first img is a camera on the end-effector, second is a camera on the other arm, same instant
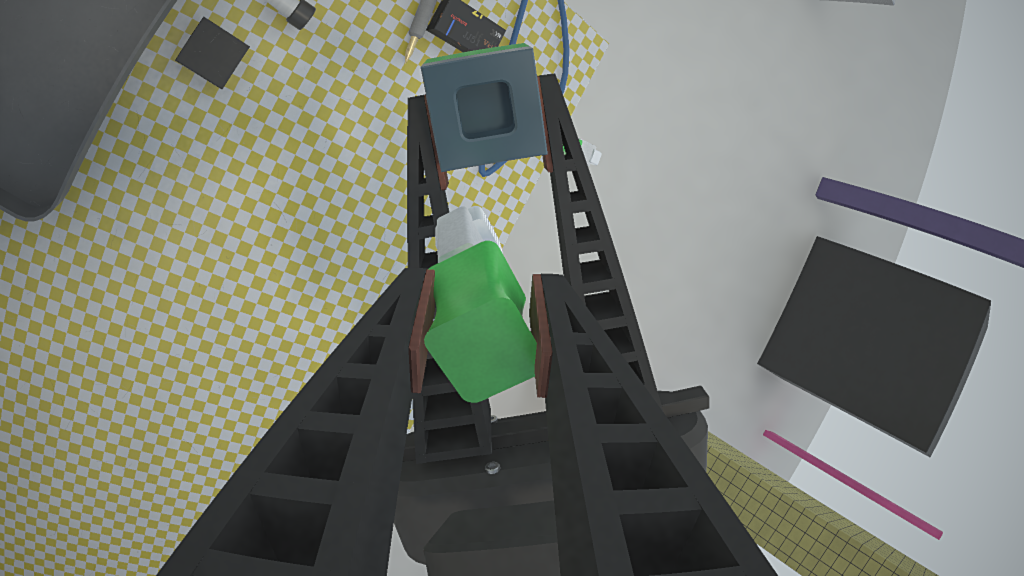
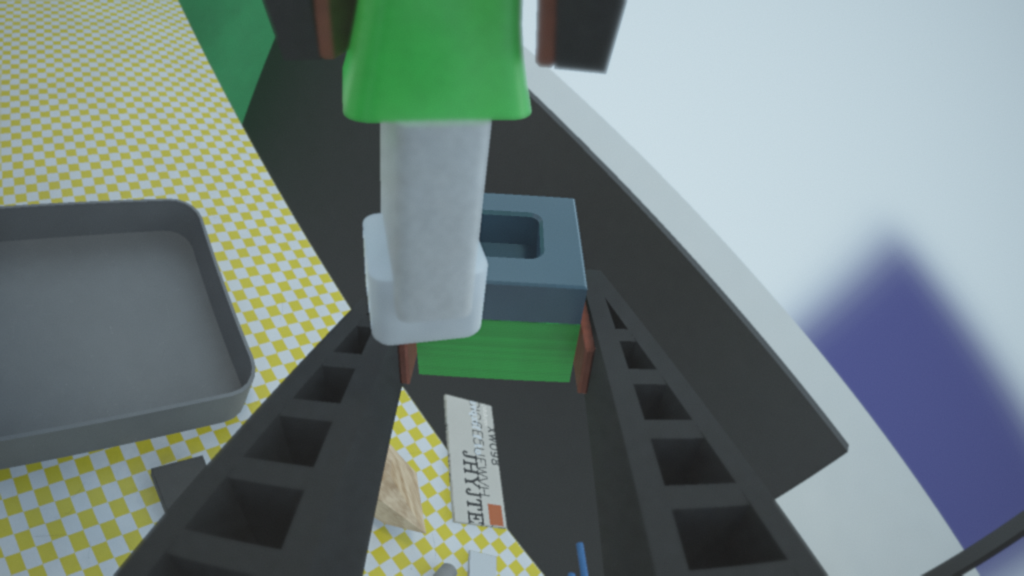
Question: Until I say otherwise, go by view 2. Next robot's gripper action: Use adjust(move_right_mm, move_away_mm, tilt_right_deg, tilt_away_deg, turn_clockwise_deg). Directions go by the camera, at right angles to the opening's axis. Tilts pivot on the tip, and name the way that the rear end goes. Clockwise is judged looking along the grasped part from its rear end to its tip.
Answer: adjust(12.3, 29.3, -4, 0, 17)
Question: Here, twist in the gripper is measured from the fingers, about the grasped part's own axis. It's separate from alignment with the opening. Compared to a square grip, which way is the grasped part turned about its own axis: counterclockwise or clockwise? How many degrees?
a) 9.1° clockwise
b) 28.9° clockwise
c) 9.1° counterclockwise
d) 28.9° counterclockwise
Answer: d
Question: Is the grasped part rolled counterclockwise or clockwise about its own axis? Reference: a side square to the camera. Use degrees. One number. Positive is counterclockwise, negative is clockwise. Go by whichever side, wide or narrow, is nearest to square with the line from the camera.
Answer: 9.2
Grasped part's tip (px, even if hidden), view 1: (467, 235)
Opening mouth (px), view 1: (485, 111)
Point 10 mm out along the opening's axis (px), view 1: (486, 118)
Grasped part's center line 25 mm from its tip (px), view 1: (474, 278)
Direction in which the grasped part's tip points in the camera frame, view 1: [-0.14, -0.46, 0.88]
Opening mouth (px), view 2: (502, 232)
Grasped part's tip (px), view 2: (420, 305)
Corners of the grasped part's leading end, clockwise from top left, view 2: (368, 278), (459, 271), (480, 335), (376, 346)
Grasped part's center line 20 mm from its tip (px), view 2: (424, 169)
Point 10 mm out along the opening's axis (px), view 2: (504, 184)
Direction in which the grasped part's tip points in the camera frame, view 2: [-0.12, 0.77, 0.62]
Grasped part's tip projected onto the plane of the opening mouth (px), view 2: (424, 349)
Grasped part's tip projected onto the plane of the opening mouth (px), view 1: (467, 223)
